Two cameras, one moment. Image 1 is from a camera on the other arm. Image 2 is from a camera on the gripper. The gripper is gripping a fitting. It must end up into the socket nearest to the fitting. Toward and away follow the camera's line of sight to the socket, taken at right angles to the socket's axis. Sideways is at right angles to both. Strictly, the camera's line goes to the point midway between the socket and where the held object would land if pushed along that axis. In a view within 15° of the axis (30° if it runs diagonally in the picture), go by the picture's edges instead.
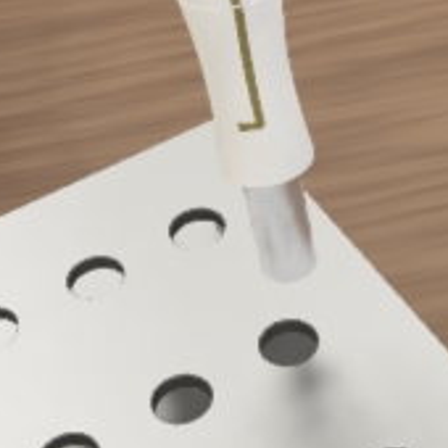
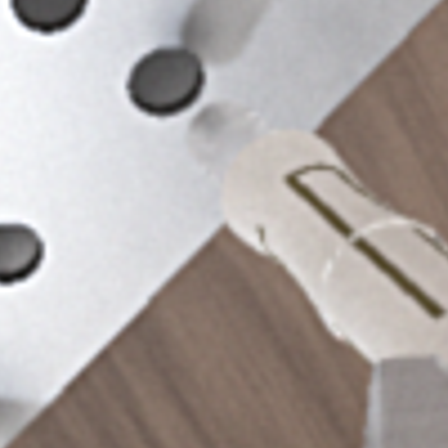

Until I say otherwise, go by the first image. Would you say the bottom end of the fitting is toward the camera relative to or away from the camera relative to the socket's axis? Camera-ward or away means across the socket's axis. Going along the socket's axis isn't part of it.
away
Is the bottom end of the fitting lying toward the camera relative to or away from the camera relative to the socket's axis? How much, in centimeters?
away, 0.3 cm
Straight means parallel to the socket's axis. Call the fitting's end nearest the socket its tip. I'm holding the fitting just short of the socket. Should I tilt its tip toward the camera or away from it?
Away from the camera.
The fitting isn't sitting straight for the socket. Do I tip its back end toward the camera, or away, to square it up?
Toward
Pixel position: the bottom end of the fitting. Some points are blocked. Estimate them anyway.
(289, 265)
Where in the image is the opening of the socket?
(288, 342)
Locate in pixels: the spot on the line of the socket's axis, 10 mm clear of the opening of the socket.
(279, 285)
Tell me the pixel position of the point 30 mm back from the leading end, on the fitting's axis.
(237, 27)
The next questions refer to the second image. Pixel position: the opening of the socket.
(165, 82)
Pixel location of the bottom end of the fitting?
(220, 133)
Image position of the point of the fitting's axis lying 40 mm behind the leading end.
(419, 315)
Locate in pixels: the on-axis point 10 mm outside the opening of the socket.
(186, 131)
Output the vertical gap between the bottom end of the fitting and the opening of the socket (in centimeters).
1.0 cm
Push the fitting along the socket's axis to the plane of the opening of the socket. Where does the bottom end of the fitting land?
(198, 83)
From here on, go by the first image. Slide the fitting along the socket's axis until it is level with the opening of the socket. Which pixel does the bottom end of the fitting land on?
(299, 323)
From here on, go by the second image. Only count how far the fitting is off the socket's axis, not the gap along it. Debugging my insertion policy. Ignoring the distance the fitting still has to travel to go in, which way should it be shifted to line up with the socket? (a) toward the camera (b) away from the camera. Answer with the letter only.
a
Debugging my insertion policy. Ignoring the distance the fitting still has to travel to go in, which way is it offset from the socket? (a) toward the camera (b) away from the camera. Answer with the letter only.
b
